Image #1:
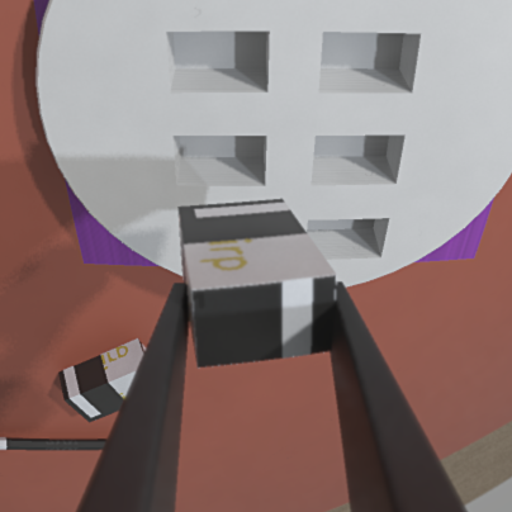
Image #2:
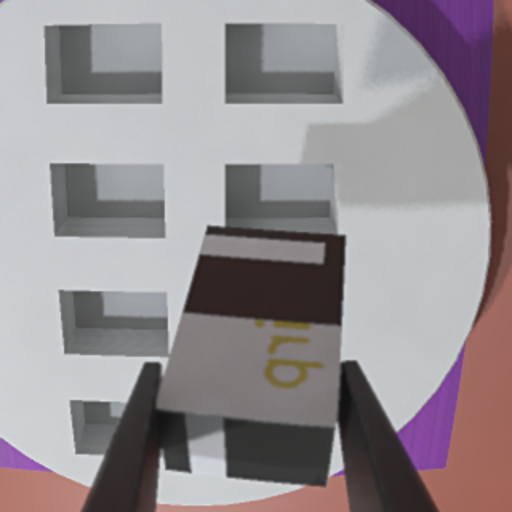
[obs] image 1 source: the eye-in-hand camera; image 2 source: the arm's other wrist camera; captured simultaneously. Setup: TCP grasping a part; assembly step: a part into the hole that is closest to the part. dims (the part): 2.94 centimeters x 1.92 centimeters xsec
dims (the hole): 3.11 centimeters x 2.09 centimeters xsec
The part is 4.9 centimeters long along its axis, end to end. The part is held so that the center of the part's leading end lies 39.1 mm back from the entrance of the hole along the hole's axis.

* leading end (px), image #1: (231, 234)
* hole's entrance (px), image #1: (220, 161)
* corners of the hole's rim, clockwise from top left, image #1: (172, 135), (266, 135), (265, 186), (176, 185)
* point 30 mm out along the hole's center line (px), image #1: (217, 219)
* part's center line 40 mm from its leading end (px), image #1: (258, 302)
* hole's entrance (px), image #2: (282, 201)
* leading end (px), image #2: (275, 264)
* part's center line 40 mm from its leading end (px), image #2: (251, 410)
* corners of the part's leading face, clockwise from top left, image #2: (207, 224), (346, 234), (340, 300), (211, 290)
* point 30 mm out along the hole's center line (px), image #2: (292, 239)
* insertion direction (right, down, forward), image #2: [0.00, -0.20, 0.98]
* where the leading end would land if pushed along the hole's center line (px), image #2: (266, 210)
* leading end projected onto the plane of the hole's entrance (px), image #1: (233, 155)
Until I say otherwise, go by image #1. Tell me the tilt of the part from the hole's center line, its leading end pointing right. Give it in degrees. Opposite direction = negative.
-8
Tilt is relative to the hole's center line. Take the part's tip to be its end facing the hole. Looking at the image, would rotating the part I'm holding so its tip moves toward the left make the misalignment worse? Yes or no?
Yes
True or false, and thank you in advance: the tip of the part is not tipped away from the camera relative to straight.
False
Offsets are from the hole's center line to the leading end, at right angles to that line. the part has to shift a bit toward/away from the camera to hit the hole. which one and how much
away, 2.5 mm
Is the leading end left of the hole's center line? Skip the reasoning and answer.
no
